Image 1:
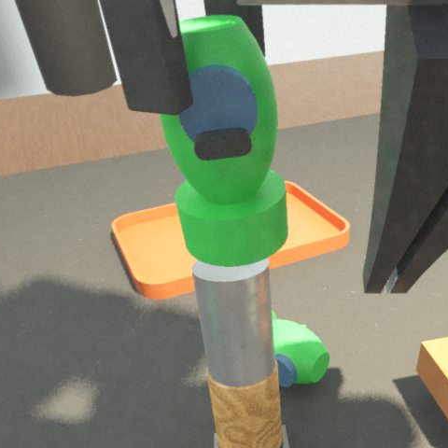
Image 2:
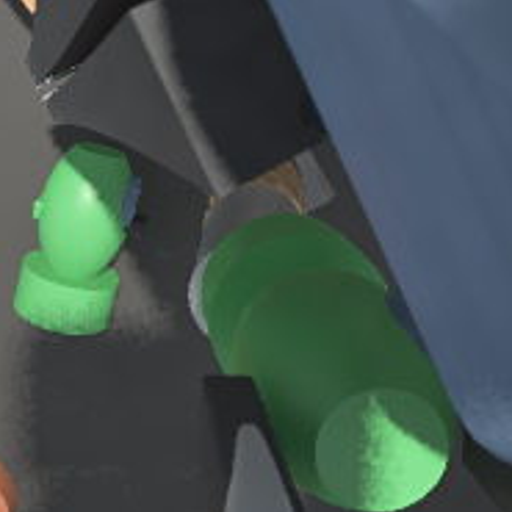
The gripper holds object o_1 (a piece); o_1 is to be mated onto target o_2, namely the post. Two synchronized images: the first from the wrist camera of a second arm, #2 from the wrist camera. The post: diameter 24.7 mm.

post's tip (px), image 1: (230, 264)
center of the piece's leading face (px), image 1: (236, 236)
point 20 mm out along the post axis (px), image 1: (223, 202)
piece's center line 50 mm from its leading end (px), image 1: (208, 38)
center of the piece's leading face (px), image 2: (282, 292)
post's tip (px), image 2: (249, 298)
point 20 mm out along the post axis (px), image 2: (246, 345)
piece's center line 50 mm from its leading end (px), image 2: (373, 438)
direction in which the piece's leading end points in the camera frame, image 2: [0.00, -0.16, 0.99]
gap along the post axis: 12.4 mm
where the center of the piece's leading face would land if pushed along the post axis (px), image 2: (281, 266)
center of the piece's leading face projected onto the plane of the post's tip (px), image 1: (240, 275)
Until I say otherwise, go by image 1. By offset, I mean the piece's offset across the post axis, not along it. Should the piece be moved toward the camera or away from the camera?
away from the camera
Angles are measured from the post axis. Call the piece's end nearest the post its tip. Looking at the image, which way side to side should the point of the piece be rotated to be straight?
Left
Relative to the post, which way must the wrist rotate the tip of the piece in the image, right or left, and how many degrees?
Left, 2 degrees
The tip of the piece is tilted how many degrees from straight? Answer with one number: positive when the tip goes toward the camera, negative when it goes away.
-12°
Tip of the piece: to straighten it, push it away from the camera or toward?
Toward
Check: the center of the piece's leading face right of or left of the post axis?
right
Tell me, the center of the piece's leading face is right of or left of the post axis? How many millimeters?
right, 2.9 mm
